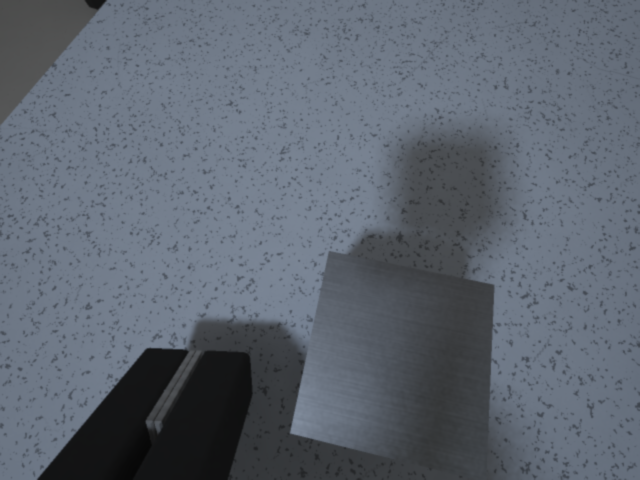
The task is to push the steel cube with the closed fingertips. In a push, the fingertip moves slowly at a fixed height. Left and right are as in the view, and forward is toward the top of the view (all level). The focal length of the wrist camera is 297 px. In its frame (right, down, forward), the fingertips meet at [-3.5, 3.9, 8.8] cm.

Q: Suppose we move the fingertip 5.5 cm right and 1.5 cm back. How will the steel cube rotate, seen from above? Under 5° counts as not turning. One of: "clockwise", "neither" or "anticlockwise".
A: anticlockwise

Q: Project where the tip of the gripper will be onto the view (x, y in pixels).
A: [391, 432]

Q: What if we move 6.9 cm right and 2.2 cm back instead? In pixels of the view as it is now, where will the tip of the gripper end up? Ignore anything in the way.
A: [444, 463]

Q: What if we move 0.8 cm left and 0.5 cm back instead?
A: [169, 393]

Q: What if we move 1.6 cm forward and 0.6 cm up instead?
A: [198, 316]

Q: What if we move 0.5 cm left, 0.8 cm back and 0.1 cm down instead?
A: [180, 403]

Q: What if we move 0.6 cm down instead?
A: [208, 370]
